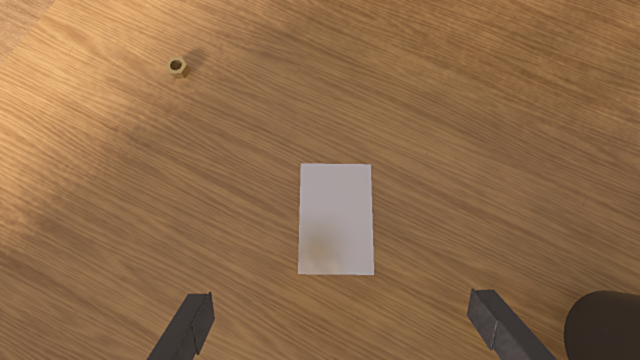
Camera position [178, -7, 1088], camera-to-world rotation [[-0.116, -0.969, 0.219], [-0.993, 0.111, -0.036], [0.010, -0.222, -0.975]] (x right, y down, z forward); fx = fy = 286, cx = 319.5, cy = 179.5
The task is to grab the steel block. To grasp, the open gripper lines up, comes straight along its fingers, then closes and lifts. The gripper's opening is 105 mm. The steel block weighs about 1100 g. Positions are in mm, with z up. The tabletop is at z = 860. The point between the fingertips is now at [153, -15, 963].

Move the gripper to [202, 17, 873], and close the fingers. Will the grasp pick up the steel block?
No.

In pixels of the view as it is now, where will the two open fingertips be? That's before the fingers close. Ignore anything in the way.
[210, 215] and [350, 214]

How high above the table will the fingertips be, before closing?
13 mm

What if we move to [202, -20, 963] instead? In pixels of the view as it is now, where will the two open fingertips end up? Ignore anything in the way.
[221, 187] and [455, 185]
